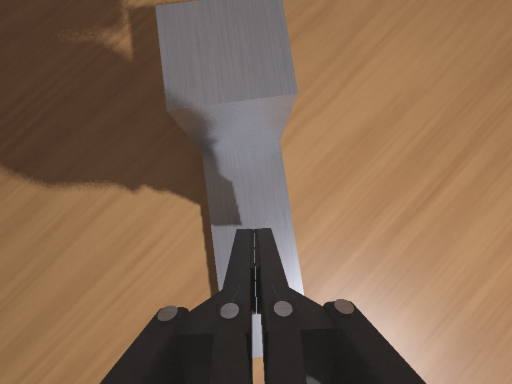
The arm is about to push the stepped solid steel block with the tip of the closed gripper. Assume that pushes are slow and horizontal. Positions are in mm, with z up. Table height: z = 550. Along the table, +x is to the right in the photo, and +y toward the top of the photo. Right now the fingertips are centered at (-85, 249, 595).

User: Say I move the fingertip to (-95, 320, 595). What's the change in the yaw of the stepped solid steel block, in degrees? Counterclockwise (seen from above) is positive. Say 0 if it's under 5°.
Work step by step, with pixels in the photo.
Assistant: The push goes from (254, 248) to (234, 105).
In the photo, it goes mostly up.
The center of mass is at (242, 160). Projected to the push's height, it's at (241, 151).
The push's line passes through the center of mass.
Pushing up, through the center of mass, slides it with almost no turn.
Answer: 0

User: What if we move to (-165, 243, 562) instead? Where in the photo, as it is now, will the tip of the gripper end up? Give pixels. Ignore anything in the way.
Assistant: (125, 249)
